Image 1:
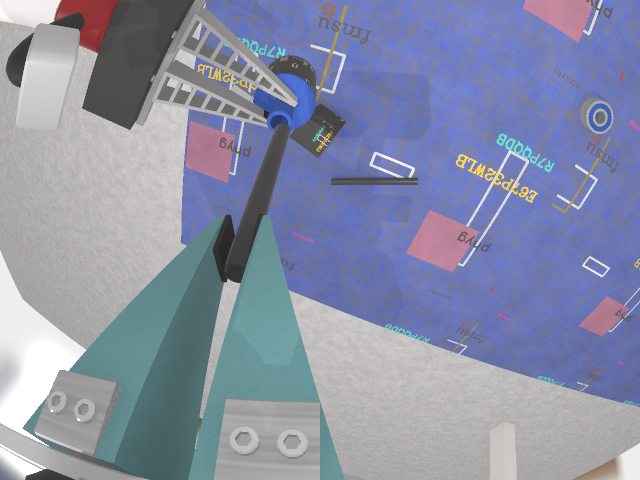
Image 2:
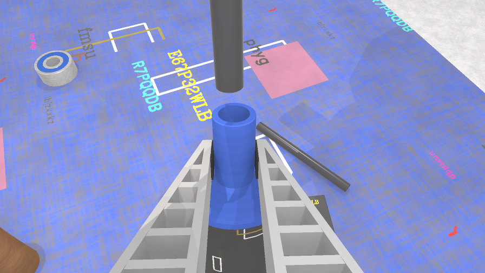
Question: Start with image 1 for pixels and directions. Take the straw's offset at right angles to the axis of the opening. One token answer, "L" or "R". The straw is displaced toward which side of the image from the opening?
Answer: R
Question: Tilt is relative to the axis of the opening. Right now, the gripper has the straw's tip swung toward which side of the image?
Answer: Right
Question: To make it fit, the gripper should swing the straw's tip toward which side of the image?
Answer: Left
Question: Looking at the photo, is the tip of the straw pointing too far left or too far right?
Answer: It's pointing too far right.
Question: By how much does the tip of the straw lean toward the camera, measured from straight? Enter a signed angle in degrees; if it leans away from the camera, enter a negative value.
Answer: -3°
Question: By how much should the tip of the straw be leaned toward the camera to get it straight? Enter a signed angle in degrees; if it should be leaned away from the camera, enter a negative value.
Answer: 3°
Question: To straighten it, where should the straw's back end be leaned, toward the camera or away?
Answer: It should be leaned away from the camera.
